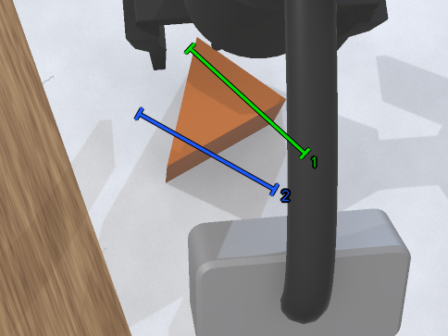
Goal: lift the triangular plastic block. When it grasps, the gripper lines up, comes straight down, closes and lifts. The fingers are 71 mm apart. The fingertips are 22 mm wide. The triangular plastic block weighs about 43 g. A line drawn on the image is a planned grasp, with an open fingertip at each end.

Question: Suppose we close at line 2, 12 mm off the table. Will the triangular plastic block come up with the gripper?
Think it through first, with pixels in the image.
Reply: Open fingertips: (139, 113) and (274, 189)
Way in: clear.
The fingers overlap it by 25 mm from their tips.
Width at the pads: 25 mm
Once gripped, the pads press on it about 25° from head-on.
Weight: about 43 g
Center of mass: (213, 112), 15 mm horizontally from the middle of where it's gripped
The pads can hold that.
Answer: Yes.
